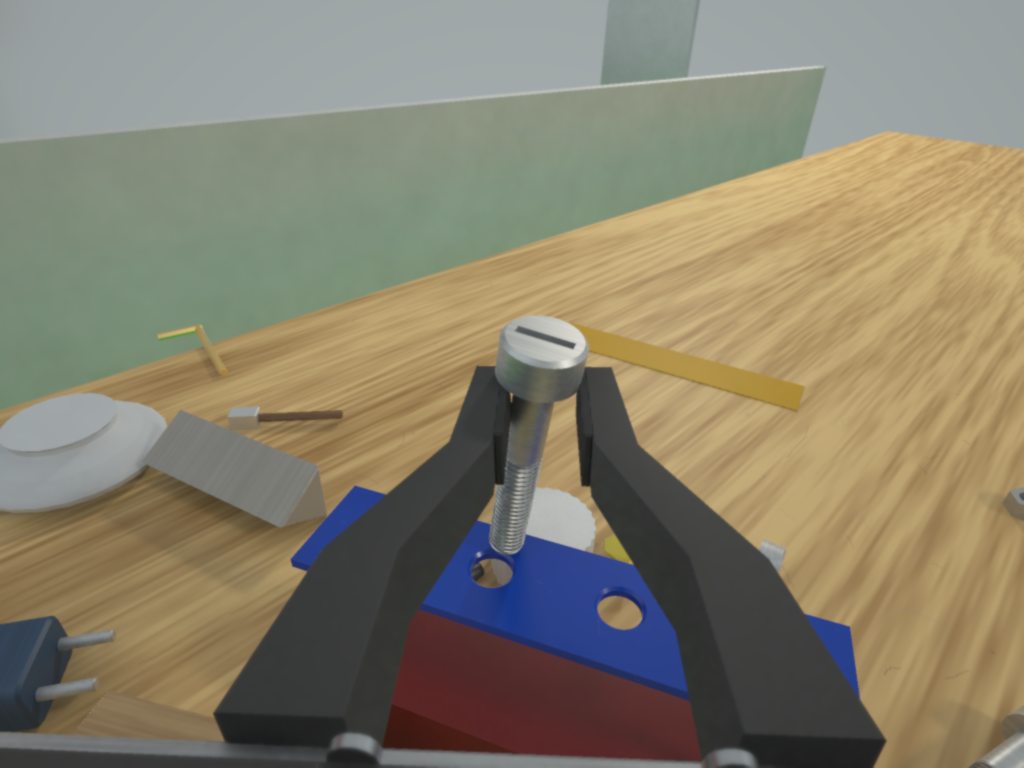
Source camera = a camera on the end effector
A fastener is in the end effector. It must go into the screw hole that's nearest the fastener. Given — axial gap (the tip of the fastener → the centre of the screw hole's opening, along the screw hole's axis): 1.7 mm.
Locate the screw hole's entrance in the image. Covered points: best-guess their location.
[491, 567]

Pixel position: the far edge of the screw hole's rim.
[492, 551]

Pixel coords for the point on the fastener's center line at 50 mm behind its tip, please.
[532, 404]

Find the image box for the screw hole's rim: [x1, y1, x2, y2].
[470, 551, 513, 585]

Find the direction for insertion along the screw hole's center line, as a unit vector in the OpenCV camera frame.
[-0.03, 0.85, 0.53]

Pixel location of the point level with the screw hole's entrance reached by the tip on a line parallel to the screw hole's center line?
[505, 544]

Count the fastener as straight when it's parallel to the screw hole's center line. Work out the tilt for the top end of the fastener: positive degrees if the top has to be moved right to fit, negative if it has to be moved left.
-6°

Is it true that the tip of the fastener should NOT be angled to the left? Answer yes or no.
yes

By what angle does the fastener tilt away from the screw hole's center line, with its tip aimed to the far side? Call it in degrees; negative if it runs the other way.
+6

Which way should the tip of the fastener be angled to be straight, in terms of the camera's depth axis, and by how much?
Toward the camera, 6°

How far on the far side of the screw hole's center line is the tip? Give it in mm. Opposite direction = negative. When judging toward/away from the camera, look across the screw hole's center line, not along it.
+8.3

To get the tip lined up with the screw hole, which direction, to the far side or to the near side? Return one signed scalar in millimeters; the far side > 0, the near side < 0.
-8.3
